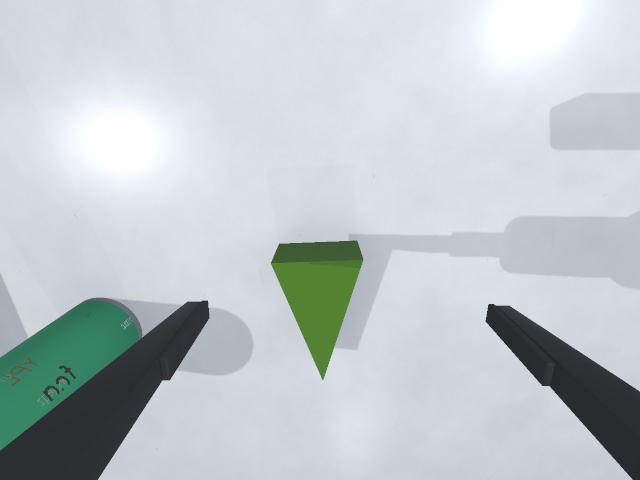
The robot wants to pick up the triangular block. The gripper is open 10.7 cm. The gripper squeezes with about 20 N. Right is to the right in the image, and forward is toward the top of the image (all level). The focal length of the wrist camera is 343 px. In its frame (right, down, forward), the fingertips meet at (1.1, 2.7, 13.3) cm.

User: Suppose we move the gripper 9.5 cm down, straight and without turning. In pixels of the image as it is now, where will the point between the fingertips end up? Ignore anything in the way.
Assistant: (337, 240)

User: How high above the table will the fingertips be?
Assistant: 0.9 cm

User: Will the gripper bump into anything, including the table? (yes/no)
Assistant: no
